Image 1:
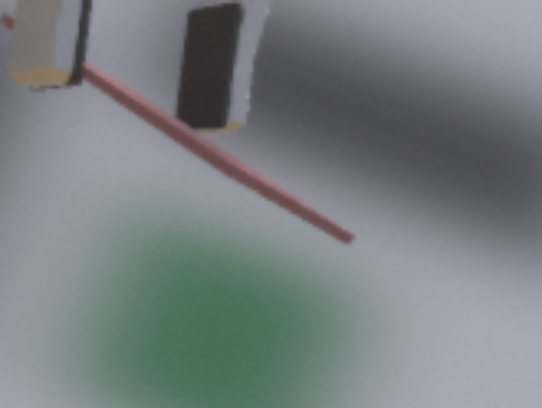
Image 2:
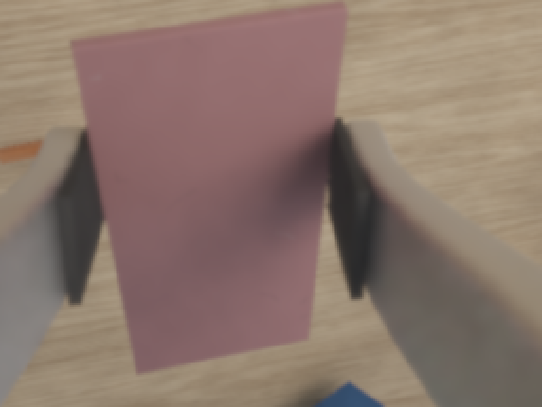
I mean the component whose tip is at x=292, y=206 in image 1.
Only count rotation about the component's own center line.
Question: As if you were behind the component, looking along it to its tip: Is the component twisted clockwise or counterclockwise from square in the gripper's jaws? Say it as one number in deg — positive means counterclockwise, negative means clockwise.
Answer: 11.6
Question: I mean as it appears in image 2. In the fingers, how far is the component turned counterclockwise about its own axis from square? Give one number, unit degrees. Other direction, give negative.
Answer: 11.6
